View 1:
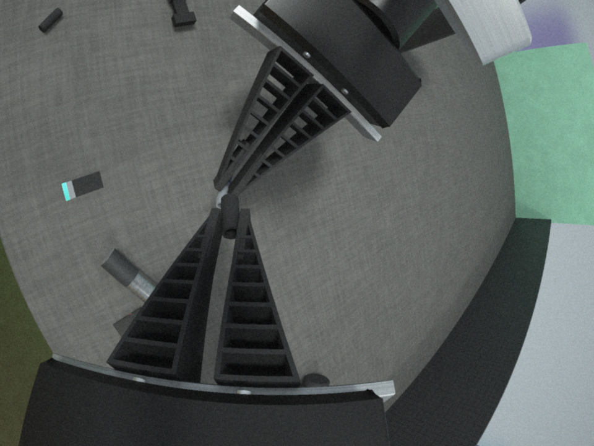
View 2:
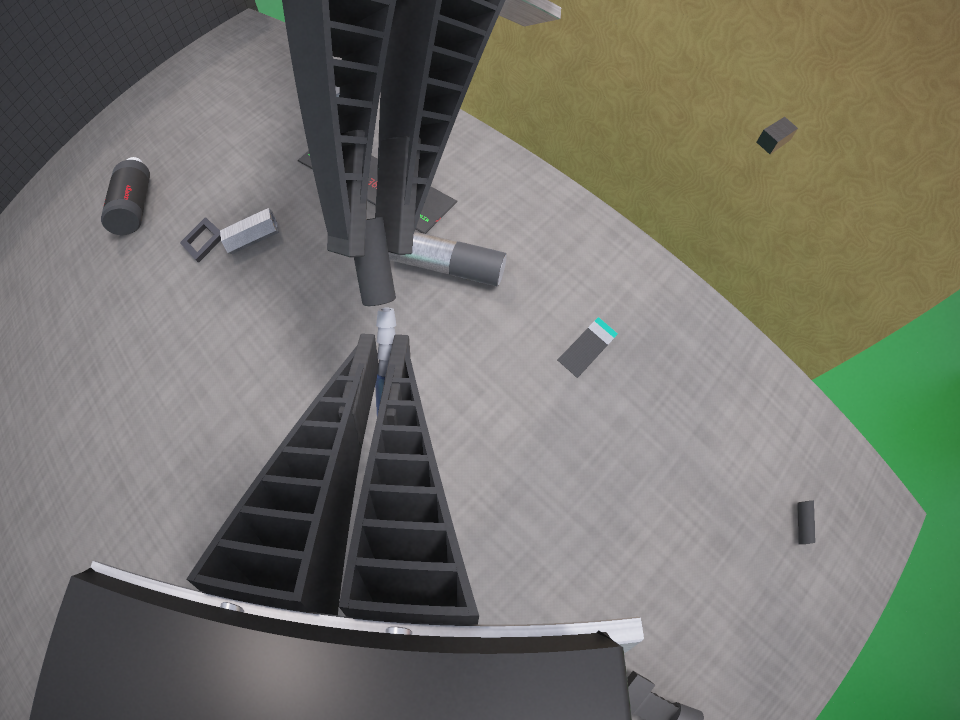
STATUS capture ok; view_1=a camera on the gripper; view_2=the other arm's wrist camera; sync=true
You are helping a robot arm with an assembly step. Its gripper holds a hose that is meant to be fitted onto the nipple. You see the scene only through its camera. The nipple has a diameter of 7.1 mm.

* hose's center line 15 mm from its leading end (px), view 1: [230, 218]
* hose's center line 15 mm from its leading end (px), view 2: [371, 255]
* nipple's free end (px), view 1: [220, 205]
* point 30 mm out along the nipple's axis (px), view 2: [385, 222]
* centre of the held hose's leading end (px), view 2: [379, 301]
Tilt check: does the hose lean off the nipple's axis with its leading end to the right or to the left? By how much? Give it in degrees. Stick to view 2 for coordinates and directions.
9.2° right
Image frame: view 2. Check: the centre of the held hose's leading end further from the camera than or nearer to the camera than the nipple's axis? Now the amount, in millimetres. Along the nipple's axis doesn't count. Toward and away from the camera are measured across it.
12 mm nearer
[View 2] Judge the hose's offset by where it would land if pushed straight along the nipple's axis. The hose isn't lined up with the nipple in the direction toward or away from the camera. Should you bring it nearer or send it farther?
Farther
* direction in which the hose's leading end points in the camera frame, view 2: [0.12, 0.93, 0.36]
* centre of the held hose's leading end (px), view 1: [229, 199]
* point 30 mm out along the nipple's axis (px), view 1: [213, 239]
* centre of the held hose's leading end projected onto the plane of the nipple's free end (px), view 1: [230, 194]
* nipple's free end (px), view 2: [385, 309]
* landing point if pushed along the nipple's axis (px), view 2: [379, 318]
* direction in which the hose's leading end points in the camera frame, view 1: [-0.20, -0.75, 0.63]
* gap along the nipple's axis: 6 mm
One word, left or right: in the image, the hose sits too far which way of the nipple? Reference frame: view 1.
right
